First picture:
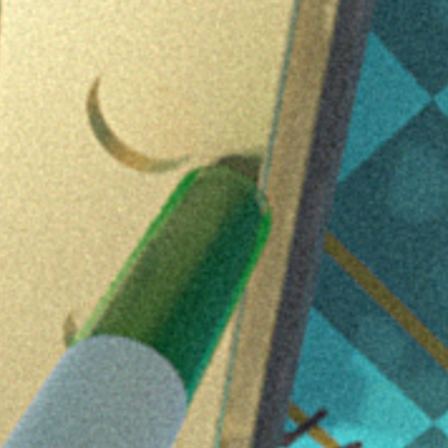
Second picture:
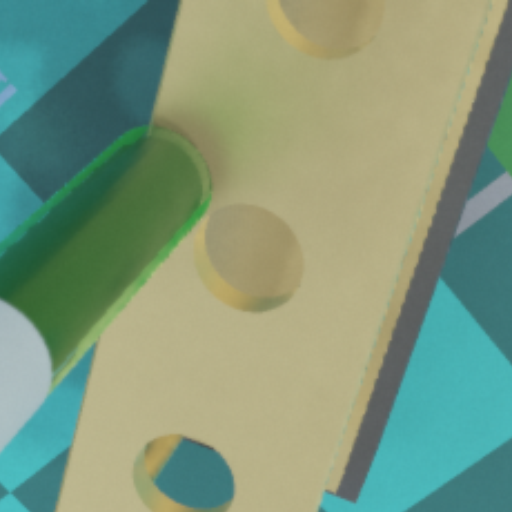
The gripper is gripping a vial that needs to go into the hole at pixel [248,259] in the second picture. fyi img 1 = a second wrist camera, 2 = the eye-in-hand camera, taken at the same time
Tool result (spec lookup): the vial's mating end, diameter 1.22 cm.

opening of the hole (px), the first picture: [142, 120]
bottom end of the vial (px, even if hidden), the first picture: [223, 211]
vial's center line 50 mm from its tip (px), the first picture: [123, 390]
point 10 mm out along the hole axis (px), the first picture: [120, 148]
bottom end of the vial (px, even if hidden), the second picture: [161, 177]
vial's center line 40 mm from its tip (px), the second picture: [29, 311]
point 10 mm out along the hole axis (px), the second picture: [227, 288]
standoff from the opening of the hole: 3.1 mm
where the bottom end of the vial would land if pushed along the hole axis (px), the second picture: [169, 169]
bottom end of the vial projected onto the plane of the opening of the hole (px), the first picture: [229, 201]
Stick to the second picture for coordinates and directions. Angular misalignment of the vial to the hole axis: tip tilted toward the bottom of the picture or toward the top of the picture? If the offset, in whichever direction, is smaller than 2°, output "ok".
ok
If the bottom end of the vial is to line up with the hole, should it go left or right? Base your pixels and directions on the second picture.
right
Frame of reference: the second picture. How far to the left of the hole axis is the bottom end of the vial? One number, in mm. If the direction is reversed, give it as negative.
8.0
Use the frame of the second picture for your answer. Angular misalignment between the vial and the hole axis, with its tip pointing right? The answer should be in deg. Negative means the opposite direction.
2
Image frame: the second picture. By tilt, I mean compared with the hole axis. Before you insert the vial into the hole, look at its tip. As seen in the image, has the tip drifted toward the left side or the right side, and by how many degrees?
The right side, 2 degrees
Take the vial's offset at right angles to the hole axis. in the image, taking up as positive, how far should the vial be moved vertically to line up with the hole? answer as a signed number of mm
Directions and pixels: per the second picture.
-10.3 mm
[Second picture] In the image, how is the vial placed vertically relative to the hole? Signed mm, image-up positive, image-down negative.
+10.3 mm
